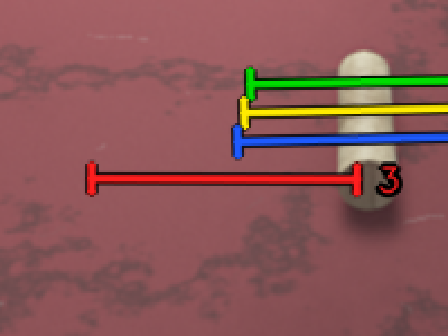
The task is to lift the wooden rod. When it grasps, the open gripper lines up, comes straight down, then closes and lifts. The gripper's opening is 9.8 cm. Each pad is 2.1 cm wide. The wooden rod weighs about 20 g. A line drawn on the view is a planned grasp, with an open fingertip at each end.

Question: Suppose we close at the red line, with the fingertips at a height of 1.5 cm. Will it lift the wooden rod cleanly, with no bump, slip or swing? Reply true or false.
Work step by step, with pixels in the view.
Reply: Open fingertips: (91, 178) and (357, 179)
Way in: a finger hits the wooden rod at (367, 149).
Answer: false
